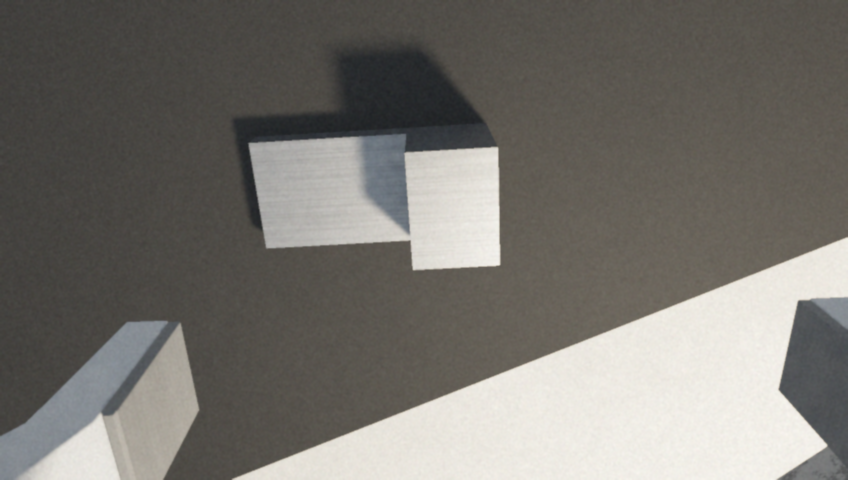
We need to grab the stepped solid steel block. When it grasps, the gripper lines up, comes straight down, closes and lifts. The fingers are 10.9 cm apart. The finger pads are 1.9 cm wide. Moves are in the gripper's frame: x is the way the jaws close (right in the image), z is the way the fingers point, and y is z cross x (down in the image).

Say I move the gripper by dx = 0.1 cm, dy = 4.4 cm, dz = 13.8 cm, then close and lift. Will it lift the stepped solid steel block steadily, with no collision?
No.

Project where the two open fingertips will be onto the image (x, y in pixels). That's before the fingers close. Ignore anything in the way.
(324, 267) and (586, 258)
